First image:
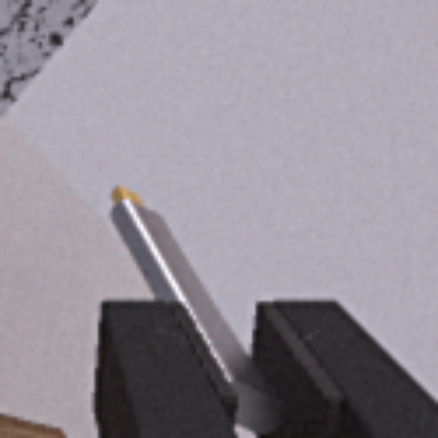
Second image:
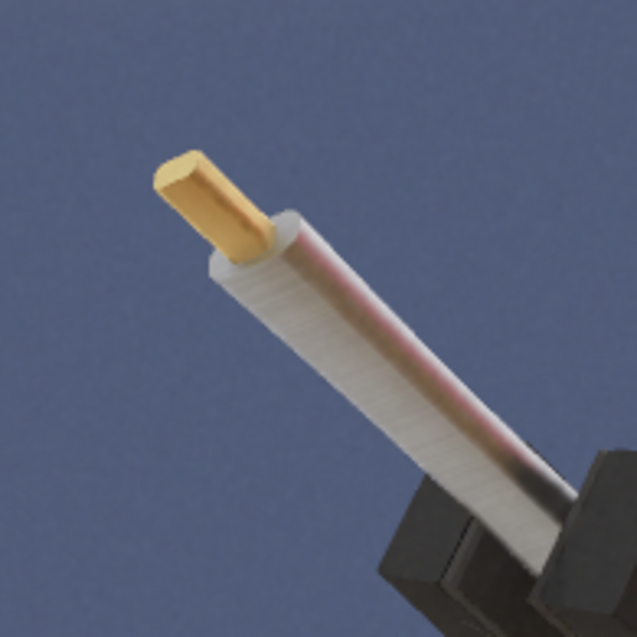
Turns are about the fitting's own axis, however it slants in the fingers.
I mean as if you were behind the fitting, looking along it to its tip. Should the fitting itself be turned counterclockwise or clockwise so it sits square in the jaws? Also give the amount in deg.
27 degrees counterclockwise
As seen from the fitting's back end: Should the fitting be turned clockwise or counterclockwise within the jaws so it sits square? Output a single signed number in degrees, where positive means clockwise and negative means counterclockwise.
-27
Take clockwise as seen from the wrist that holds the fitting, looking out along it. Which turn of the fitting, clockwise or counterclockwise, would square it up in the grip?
Counterclockwise
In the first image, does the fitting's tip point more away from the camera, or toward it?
Away
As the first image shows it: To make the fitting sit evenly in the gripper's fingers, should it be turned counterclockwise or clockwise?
Counterclockwise
